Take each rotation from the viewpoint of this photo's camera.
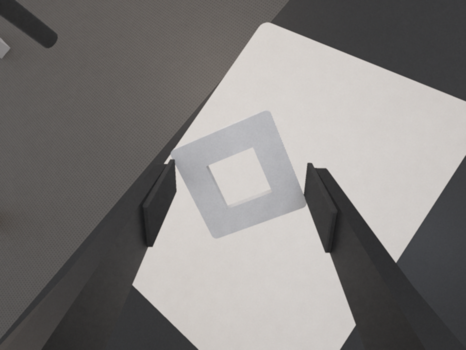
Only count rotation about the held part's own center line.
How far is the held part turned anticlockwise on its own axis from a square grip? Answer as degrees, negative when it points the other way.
+24.9

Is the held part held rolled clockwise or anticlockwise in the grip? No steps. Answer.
Anticlockwise
